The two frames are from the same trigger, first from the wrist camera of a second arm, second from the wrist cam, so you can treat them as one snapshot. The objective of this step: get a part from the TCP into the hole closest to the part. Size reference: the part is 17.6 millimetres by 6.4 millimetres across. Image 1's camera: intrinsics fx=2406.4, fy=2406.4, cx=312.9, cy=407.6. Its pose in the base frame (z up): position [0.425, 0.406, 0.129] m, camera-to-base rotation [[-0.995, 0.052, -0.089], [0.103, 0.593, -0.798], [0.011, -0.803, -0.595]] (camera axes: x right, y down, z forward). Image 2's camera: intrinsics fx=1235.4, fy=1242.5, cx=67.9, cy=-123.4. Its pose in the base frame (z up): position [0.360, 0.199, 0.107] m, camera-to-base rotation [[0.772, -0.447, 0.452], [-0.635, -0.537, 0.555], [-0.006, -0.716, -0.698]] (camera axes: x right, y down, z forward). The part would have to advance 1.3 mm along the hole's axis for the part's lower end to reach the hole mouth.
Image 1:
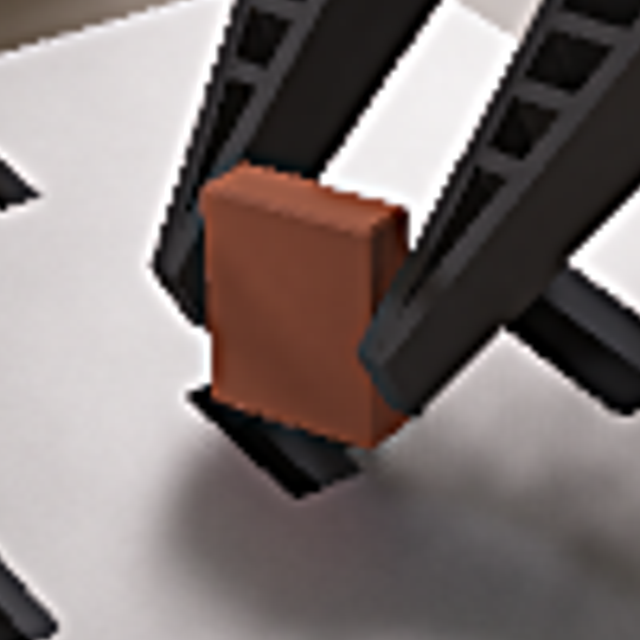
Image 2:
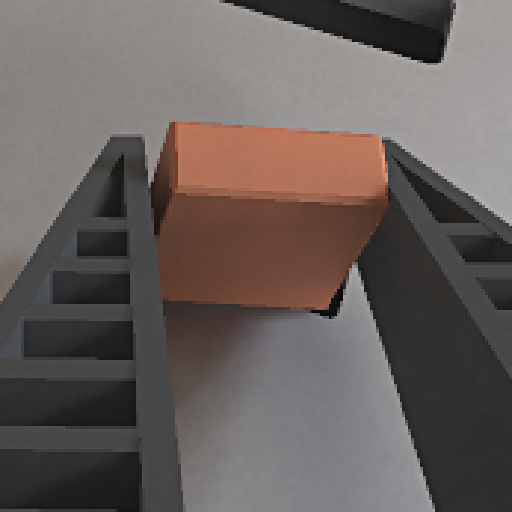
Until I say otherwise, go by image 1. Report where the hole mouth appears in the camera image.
(271, 432)
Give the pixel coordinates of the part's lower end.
(310, 413)
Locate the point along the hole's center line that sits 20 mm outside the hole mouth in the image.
(271, 243)
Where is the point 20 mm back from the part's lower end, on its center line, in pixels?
(304, 209)
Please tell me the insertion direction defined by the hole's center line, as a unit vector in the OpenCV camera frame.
[-0.01, 0.80, 0.60]
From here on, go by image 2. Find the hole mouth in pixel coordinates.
(249, 251)
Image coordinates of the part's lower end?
(229, 272)
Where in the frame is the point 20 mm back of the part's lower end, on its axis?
(276, 169)
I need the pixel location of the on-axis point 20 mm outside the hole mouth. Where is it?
(272, 129)
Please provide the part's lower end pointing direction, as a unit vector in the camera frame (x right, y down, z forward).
[-0.09, 0.65, 0.75]
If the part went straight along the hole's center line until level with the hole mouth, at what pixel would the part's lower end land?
(227, 278)
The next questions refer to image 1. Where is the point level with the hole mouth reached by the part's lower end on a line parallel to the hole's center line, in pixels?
(310, 425)
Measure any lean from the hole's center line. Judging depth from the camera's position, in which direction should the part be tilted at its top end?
Toward the camera's position
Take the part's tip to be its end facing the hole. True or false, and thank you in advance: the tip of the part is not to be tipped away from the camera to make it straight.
False
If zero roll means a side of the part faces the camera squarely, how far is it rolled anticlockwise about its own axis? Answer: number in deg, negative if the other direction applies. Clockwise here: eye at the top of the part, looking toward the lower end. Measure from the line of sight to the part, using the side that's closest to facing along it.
-36
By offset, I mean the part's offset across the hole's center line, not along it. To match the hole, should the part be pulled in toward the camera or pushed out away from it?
Pulled in
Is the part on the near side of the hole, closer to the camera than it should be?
No
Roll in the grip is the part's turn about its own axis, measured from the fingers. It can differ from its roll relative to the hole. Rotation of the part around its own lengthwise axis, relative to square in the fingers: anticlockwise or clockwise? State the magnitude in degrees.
0°
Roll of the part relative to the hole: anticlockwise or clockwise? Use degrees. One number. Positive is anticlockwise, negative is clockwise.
21
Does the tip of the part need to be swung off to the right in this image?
No.
